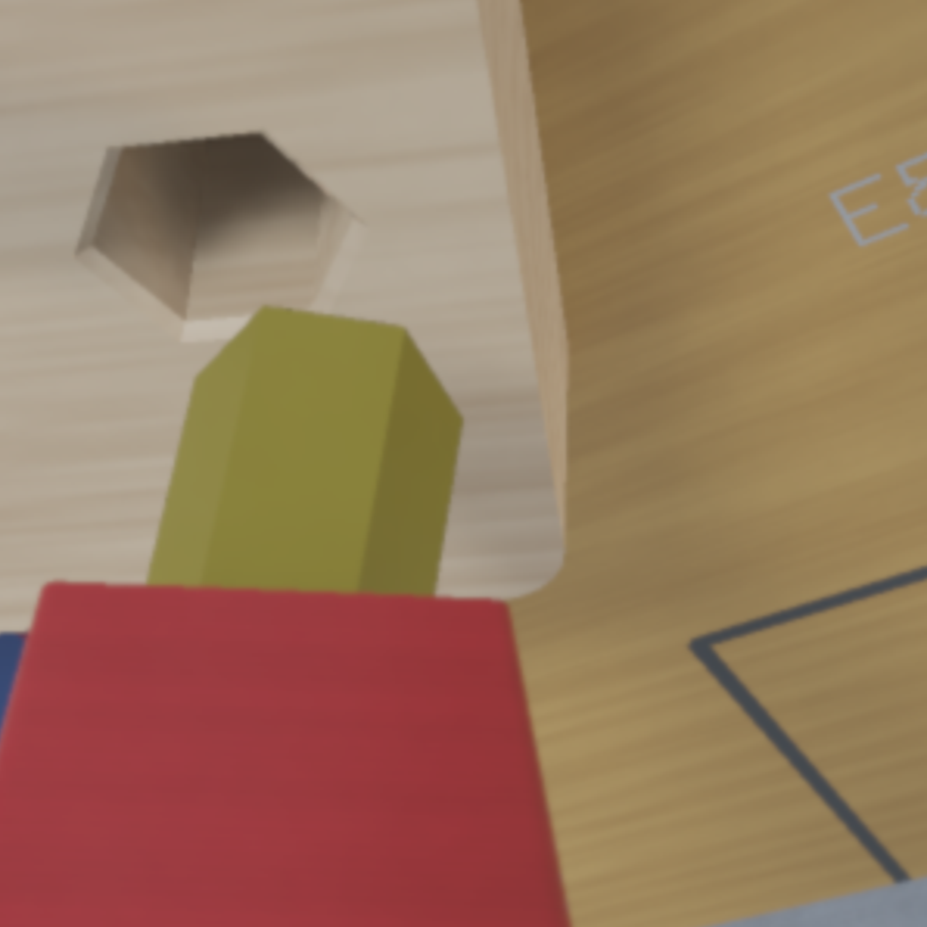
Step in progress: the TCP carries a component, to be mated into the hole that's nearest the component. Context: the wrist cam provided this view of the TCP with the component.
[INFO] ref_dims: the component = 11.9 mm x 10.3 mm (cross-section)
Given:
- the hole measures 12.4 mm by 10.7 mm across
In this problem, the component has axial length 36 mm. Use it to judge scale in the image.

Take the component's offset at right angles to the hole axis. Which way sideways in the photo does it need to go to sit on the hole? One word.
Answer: left
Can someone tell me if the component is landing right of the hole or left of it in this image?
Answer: It's landing right of it.
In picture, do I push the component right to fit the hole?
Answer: No
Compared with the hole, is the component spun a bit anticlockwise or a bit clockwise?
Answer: clockwise
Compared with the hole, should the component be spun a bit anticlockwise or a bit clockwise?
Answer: anticlockwise
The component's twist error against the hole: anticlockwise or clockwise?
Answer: The twist error is clockwise.
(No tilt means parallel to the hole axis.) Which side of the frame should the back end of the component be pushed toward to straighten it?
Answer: Right
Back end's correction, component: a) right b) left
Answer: a
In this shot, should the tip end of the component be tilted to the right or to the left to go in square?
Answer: It should be tilted to the left.
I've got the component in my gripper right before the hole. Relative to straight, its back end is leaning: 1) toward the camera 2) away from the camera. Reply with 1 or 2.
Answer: 2
